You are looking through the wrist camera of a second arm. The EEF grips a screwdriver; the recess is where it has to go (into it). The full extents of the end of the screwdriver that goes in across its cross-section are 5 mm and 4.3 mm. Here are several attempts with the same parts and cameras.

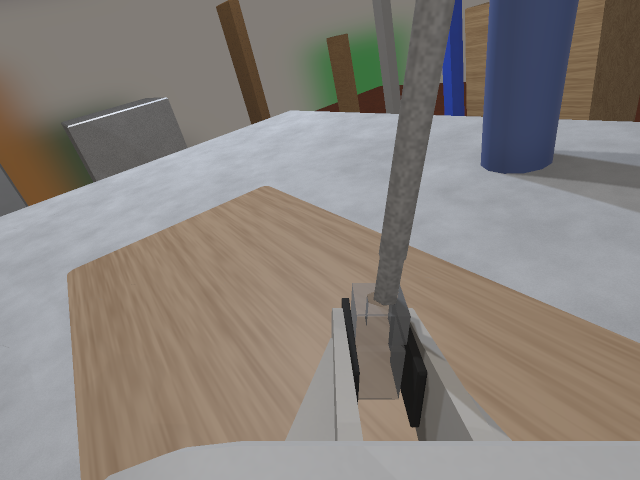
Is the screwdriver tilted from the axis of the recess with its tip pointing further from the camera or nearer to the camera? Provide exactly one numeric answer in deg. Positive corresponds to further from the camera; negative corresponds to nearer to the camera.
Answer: 0

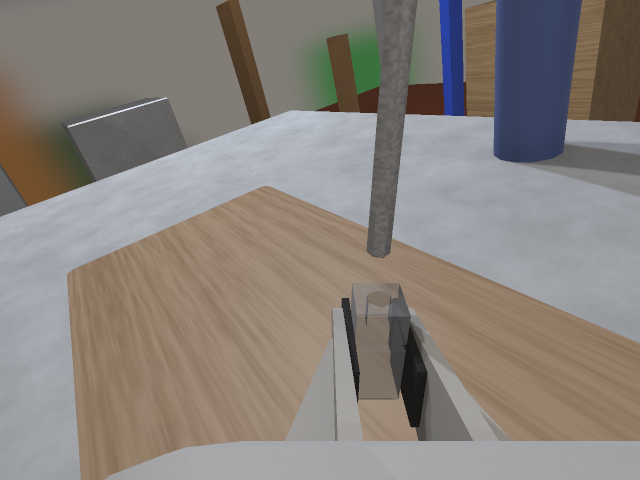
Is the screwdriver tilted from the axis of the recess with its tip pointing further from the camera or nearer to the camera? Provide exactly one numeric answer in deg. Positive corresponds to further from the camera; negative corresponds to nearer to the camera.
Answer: -4

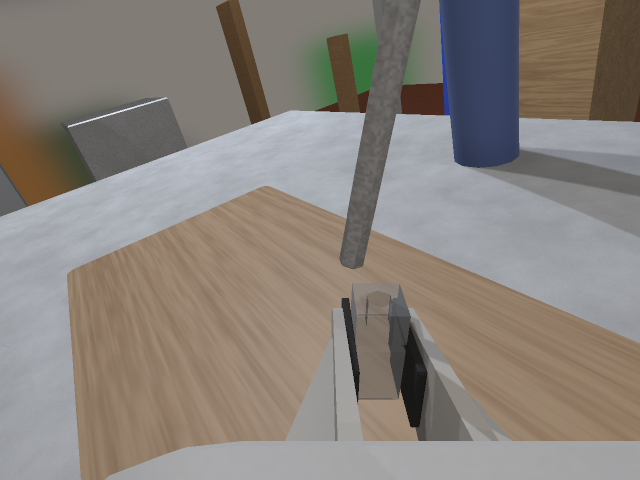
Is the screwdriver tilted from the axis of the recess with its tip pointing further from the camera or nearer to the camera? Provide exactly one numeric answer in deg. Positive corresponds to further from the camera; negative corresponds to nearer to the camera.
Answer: -4

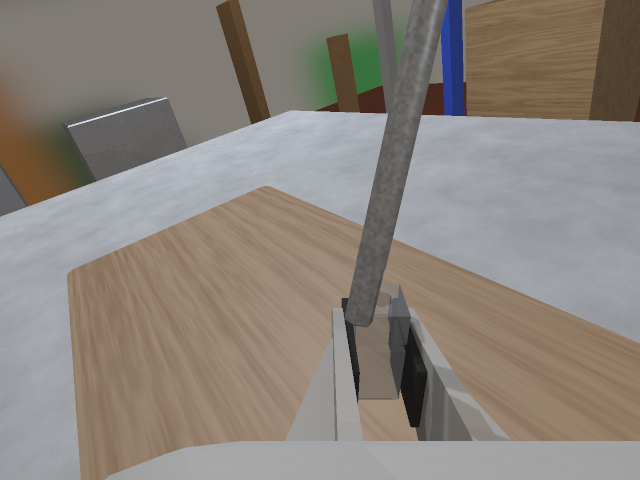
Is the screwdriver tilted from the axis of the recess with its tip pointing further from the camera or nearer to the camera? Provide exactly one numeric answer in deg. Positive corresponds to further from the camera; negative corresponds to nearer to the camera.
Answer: -18

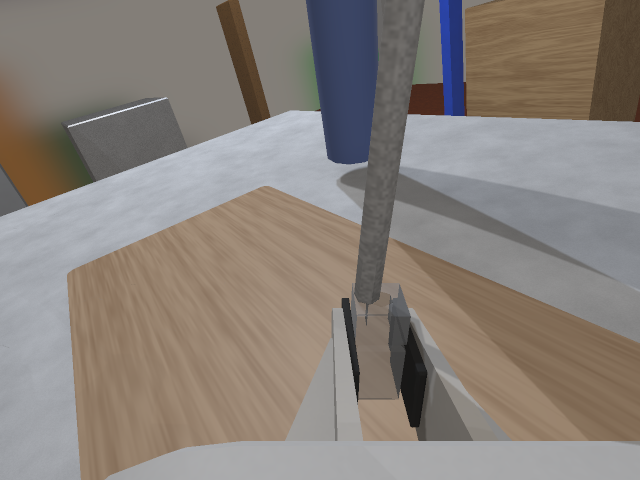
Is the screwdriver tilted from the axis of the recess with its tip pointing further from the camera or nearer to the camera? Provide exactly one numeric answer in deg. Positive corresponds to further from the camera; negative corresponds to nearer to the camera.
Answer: 3
